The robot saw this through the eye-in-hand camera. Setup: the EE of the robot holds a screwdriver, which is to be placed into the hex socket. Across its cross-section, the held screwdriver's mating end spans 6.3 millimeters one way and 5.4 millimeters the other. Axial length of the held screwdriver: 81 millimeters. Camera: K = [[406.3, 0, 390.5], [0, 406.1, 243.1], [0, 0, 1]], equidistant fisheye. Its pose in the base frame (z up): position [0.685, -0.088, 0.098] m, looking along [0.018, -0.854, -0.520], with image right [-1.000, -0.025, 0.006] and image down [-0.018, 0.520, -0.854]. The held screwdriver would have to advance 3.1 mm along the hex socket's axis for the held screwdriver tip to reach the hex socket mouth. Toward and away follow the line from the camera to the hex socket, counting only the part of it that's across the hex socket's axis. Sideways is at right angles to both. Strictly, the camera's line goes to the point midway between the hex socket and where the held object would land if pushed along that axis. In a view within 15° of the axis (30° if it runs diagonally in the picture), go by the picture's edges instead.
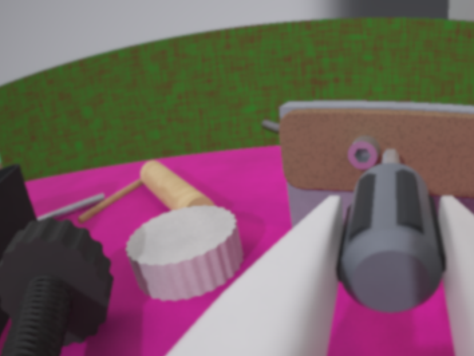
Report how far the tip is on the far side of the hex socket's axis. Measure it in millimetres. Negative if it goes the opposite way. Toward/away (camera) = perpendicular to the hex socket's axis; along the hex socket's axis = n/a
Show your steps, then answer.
Tip at (390, 155), hex socket at (362, 155)
Gap along the axis ≈ 3.1 mm
Pushed straight in, it lands at (391, 152)
Its miss has a component of 15.0 px toward the camera
Scale that way ≈ 2.35 px/mm
Offset = 15.0 / 2.35 = 6.4 mm
Final answer: -6.4
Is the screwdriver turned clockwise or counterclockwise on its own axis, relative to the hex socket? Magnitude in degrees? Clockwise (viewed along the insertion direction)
0°
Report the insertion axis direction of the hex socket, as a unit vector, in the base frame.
[-0.09, -1.00, 0.00]
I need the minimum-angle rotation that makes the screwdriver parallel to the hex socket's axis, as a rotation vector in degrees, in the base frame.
[0, 0, -7]
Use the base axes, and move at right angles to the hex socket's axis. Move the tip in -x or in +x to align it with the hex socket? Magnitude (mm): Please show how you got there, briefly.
Move right ≈ -10.1 mm, along [-0.91, 0.09, -0.41]
Move away from the camera ≈ 6.4 mm, along [0.41, -0.04, -0.91]
x: -10.1 × -0.91 + 6.4 × 0.41 = 11.8 mm
Final answer: 11.8 mm +x
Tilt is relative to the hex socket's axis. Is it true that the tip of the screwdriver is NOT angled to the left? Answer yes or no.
no
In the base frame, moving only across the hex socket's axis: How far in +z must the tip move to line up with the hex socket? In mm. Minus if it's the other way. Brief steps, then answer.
Move right ≈ -10.1 mm, along [-0.91, 0.09, -0.41]
Move away from the camera ≈ 6.4 mm, along [0.41, -0.04, -0.91]
z: -10.1 × -0.41 + 6.4 × -0.91 = -1.7 mm
Final answer: -1.7
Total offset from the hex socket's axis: 12.0 mm
